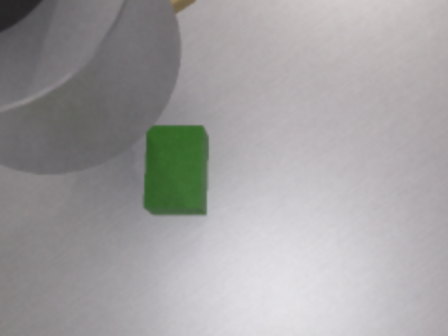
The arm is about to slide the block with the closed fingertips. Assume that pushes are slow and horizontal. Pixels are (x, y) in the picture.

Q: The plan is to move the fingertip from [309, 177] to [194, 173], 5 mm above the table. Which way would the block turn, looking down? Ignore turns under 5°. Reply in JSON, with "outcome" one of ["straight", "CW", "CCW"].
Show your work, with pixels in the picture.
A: In the picture, it goes mostly left.
The center of mass is at [177, 171].
The push's line passes through the center of mass.
Pushing left, through the center of mass, slides it with almost no turn.
Answer: {"outcome": "straight"}
